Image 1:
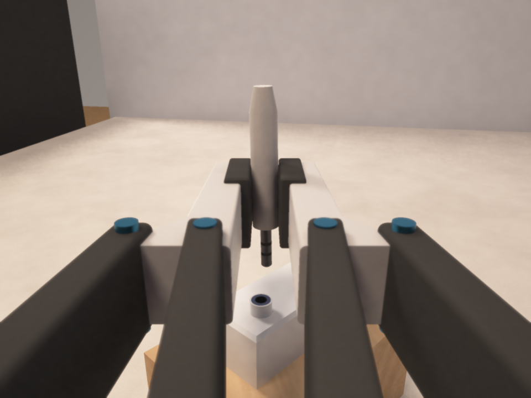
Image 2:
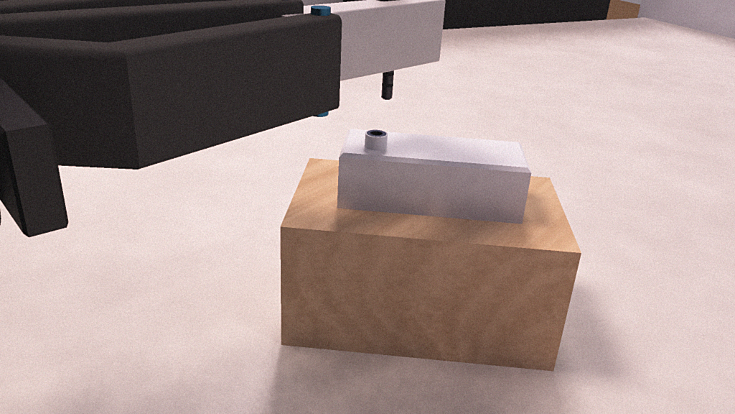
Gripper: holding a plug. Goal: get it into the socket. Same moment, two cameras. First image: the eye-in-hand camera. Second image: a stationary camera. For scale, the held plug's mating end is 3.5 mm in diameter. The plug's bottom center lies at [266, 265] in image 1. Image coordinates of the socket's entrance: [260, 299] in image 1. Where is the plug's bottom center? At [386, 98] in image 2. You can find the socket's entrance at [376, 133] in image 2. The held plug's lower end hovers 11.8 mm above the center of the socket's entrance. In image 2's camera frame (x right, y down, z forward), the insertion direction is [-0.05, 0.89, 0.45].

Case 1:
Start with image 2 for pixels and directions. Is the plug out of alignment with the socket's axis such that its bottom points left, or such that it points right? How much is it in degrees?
0 deg

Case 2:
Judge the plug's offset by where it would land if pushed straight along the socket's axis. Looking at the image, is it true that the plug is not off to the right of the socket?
No

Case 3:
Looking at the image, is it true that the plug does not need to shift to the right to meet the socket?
Yes
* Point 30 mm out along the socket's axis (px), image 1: [260, 214]
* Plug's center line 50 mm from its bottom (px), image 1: [263, 106]
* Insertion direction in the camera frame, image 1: [0.00, 0.93, 0.36]
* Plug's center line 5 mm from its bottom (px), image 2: [387, 83]
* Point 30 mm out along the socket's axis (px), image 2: [382, 40]
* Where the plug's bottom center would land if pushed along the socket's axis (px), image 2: [384, 134]
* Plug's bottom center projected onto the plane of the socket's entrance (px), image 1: [266, 296]

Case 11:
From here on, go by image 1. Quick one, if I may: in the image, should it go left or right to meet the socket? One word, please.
left

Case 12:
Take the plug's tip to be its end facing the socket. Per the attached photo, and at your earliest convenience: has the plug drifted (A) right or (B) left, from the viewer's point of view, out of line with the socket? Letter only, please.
A
